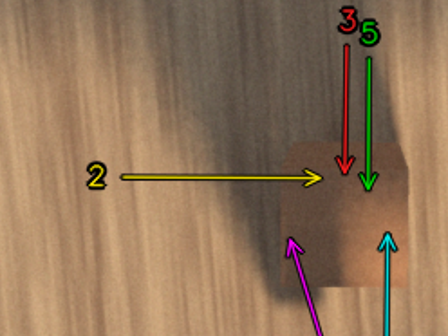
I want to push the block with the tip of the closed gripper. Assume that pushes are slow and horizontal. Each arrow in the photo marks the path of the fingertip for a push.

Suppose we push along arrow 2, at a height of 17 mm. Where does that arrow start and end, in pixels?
From (122, 177) to (319, 178)

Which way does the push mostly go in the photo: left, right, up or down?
right

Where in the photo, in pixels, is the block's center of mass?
(345, 208)

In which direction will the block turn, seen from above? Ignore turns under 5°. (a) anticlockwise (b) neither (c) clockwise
c
